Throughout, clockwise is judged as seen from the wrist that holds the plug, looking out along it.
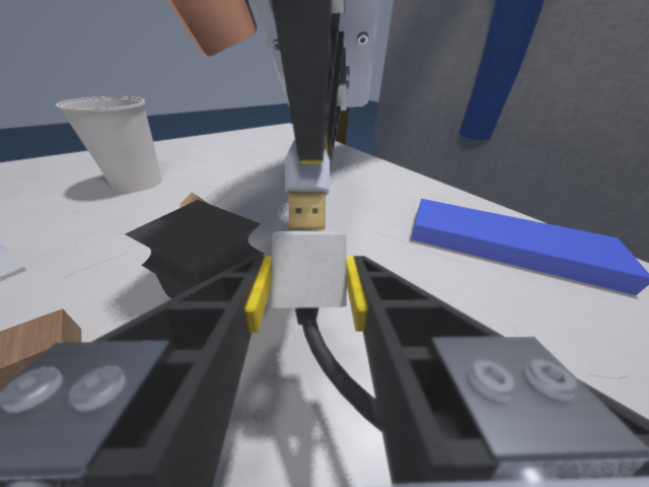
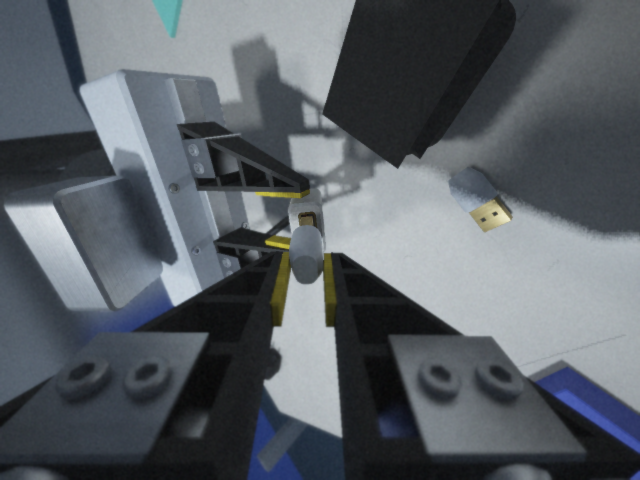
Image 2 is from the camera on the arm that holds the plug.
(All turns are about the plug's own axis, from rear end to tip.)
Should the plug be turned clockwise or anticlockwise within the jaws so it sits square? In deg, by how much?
7.2 degrees clockwise
